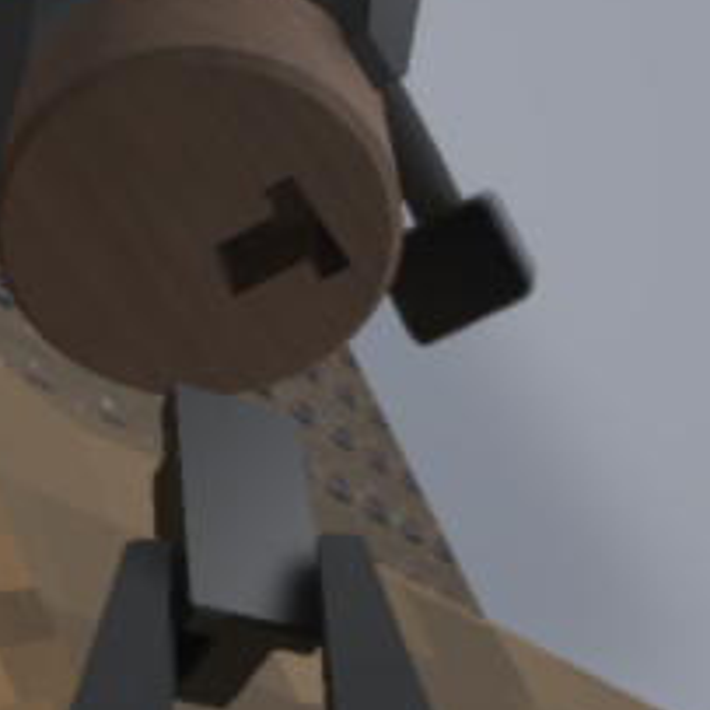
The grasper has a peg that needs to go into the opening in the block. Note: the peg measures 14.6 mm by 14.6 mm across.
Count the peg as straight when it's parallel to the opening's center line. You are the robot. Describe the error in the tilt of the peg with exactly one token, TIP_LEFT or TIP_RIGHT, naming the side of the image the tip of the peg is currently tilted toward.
TIP_LEFT
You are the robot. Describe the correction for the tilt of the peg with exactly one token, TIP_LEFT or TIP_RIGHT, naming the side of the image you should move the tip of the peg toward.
TIP_RIGHT
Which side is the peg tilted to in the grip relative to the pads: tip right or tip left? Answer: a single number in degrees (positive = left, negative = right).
4
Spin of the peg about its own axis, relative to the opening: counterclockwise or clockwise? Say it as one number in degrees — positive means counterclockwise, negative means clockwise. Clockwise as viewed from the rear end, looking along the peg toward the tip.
33
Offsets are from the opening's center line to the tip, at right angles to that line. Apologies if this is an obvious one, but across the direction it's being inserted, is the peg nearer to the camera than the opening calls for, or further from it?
further
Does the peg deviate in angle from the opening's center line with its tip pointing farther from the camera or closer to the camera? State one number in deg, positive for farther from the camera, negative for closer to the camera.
-9
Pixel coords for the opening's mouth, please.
[269, 249]
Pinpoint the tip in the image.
[206, 438]
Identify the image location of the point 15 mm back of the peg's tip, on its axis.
[217, 547]
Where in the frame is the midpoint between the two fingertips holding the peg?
[245, 565]
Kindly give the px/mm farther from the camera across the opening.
6.8
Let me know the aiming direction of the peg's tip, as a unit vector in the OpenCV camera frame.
[-0.09, -0.62, 0.78]
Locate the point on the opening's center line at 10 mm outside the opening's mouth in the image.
[271, 293]
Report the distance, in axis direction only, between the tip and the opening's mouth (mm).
29
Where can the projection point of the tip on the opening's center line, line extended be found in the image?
[277, 391]
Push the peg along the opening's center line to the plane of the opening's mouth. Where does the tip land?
[208, 292]
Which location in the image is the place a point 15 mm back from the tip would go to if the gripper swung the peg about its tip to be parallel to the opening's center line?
[205, 532]
